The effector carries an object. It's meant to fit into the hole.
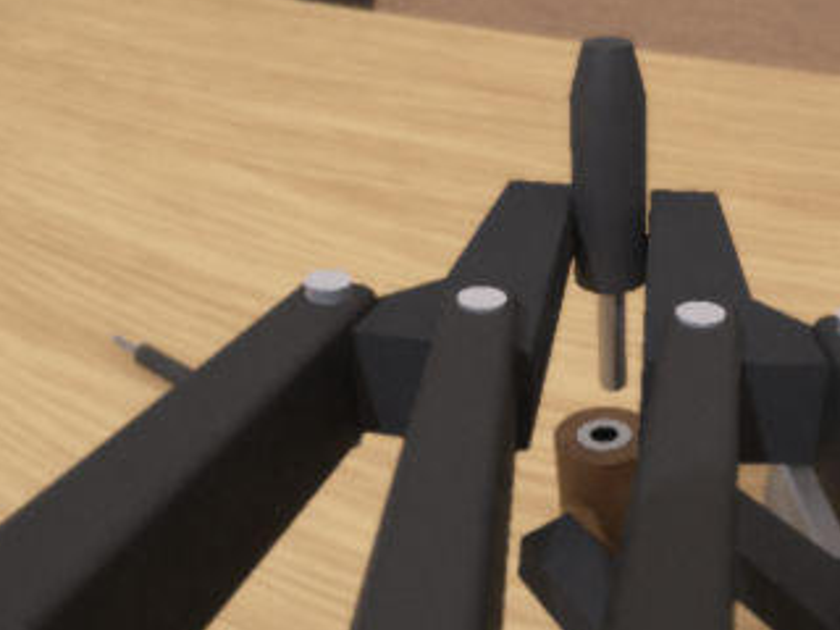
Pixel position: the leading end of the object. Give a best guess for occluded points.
(613, 386)
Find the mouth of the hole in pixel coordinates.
(604, 434)
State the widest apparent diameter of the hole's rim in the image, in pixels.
29 px
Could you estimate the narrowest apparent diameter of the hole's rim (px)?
17 px
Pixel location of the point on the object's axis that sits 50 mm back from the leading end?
(607, 50)
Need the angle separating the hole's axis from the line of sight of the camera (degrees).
54°
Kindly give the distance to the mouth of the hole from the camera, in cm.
14.8 cm
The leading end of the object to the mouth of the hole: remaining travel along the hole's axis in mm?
10 mm
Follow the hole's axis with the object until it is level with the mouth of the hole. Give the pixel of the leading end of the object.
(615, 443)
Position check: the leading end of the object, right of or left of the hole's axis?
right
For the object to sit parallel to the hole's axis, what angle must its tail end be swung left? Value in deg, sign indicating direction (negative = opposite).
1
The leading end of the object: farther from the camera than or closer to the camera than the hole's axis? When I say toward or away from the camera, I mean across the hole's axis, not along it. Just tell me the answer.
closer
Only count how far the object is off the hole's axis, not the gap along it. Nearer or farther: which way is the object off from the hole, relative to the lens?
Nearer
